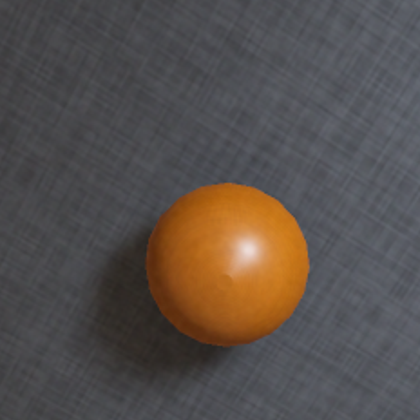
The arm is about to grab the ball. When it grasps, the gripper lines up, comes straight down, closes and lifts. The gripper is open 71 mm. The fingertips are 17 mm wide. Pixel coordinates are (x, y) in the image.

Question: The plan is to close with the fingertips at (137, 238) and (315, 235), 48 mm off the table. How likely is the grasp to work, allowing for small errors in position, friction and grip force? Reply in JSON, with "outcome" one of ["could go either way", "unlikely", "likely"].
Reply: {"outcome": "could go either way"}
